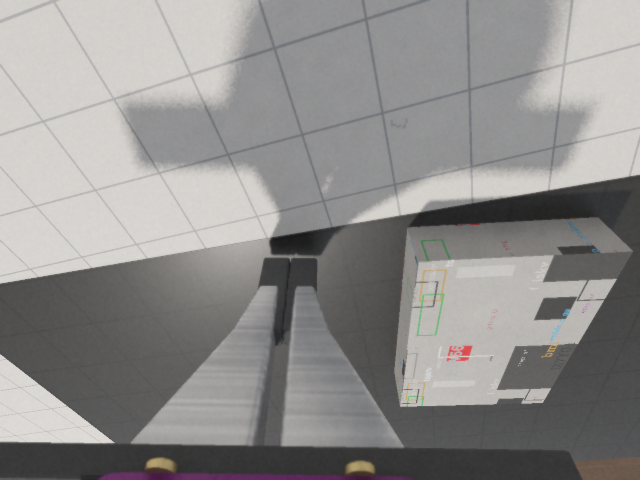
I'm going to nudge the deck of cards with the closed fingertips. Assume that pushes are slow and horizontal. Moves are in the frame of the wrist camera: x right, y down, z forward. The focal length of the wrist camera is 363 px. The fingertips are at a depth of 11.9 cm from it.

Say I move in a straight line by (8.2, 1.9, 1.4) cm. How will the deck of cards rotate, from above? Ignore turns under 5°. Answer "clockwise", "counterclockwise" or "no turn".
clockwise

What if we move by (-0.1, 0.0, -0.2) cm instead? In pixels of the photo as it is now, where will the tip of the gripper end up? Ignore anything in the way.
(287, 265)
